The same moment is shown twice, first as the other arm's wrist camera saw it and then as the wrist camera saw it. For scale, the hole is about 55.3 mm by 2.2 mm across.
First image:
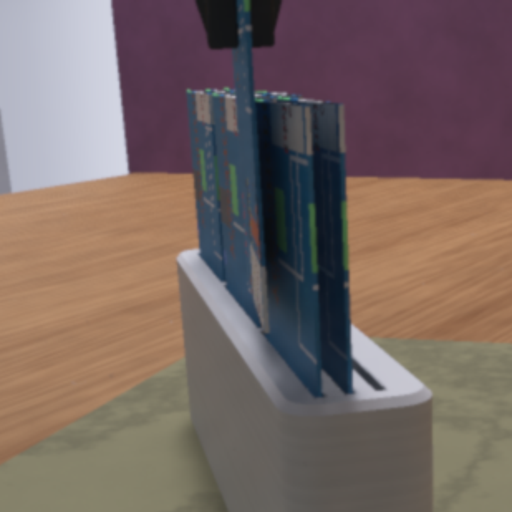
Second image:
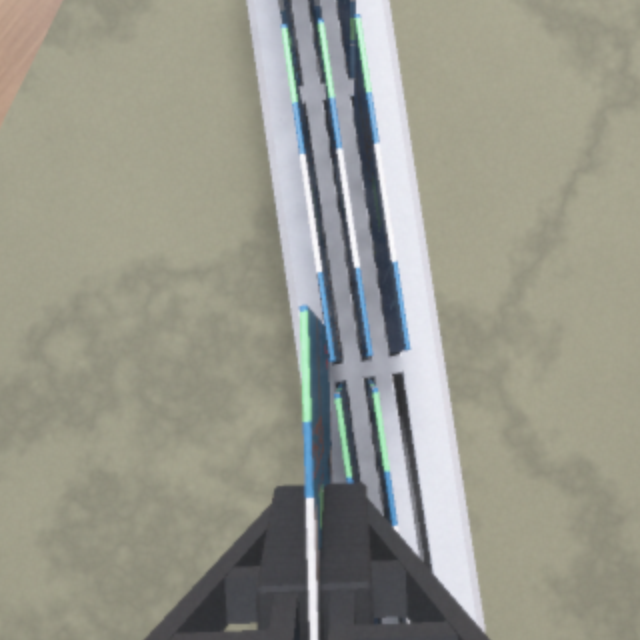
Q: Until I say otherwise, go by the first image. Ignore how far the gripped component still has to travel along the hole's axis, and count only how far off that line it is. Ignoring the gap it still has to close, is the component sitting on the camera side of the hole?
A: No

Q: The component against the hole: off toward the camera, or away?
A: away

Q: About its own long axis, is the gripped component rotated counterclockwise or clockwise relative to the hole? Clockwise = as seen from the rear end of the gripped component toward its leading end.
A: clockwise
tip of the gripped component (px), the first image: [257, 304]
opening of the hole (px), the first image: [344, 354]
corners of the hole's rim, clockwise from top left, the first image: [310, 326], [319, 325], [387, 389], [376, 390]
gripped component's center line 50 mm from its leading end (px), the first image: [241, 58]
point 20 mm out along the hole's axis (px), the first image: [341, 260]
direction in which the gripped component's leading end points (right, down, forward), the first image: [0.04, 0.94, 0.34]
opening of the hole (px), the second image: [417, 507]
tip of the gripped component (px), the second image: [330, 467]
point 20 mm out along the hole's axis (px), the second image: [424, 523]
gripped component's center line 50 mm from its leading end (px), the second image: [321, 504]
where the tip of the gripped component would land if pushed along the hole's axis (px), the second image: [331, 461]
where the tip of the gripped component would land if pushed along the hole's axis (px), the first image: [260, 348]
